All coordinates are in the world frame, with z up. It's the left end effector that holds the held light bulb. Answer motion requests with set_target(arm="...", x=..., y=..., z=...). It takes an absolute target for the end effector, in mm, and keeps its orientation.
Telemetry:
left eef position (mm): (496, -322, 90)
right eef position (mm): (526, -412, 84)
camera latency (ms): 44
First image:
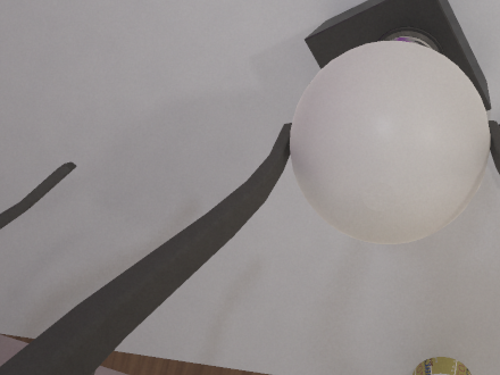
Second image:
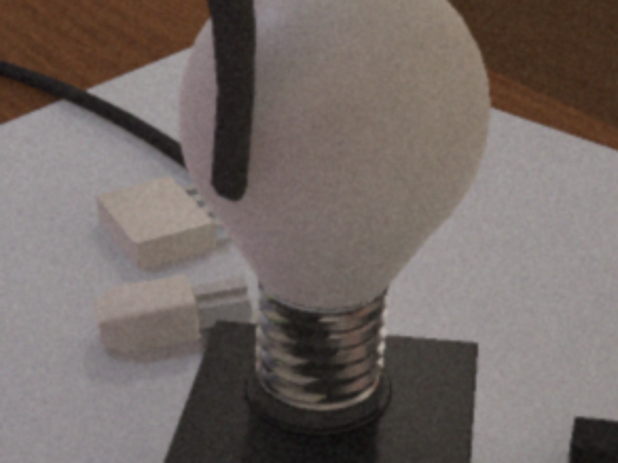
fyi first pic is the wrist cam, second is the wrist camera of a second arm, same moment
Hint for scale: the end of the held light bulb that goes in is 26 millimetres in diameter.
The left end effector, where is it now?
(496, -322, 90)
